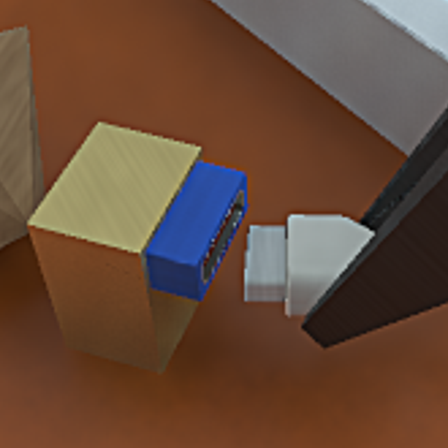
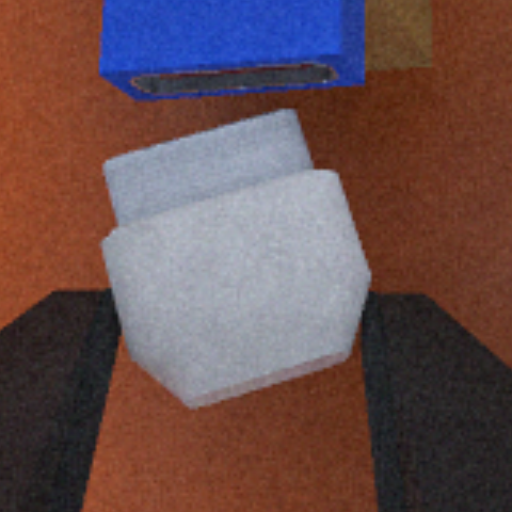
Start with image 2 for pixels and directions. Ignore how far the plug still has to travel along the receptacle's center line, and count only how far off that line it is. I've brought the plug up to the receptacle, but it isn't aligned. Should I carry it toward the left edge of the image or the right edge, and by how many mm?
The right edge, 3.1 mm

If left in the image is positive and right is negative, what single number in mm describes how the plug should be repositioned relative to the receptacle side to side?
-3.1 mm

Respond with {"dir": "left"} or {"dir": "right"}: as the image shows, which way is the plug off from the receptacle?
{"dir": "left"}

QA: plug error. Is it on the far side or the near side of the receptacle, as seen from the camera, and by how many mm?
Far side, 2.5 mm

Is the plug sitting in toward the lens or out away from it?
out

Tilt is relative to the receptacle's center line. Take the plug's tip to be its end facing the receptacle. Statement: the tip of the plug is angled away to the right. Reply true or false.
false

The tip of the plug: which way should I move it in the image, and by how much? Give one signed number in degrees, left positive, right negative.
-17°

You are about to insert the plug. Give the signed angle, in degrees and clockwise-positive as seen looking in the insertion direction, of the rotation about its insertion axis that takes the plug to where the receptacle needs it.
-18°

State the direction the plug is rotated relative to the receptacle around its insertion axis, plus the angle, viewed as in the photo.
clockwise, 18°

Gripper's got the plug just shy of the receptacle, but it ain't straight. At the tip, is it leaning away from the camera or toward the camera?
Away
